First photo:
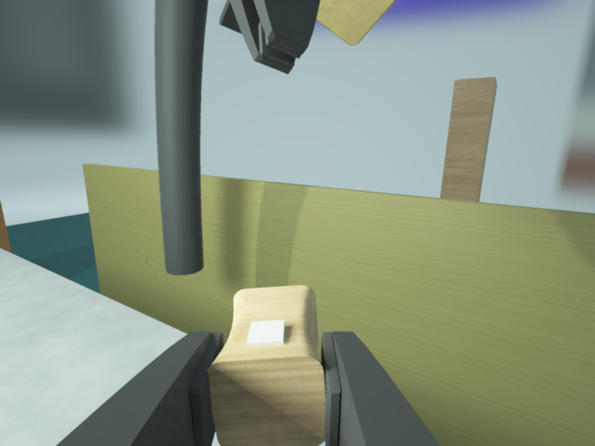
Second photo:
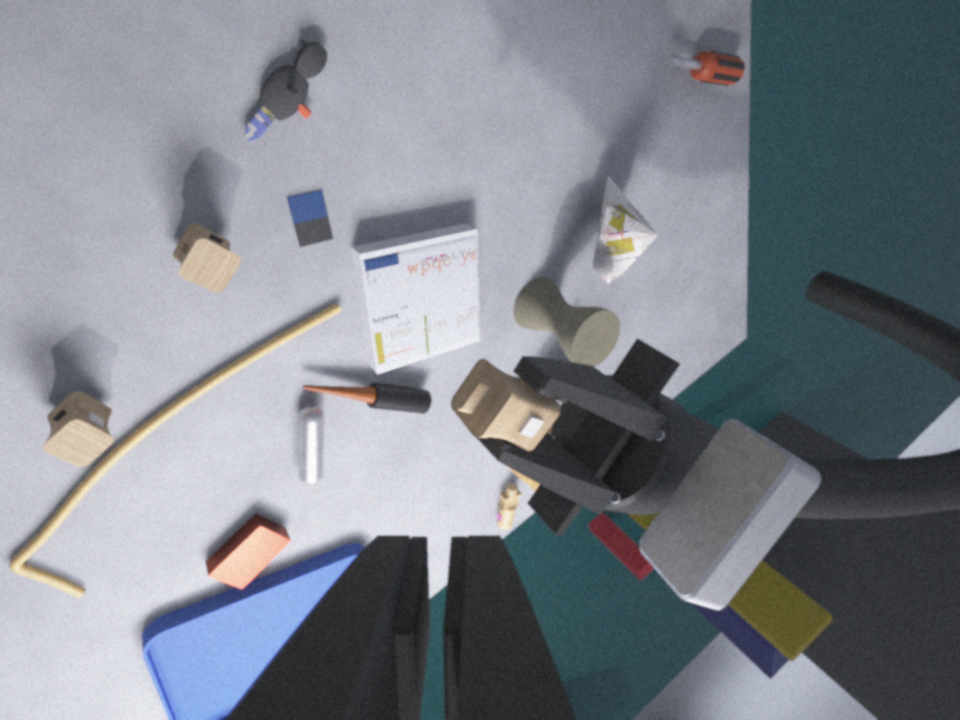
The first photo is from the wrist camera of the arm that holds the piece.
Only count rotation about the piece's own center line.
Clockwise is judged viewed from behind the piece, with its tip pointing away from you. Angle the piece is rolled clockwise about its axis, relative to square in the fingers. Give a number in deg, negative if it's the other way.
-4

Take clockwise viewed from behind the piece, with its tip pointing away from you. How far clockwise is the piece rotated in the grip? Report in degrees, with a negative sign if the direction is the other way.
-4

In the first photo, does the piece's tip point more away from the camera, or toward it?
Away

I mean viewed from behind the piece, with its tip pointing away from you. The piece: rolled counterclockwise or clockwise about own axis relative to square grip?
Counterclockwise
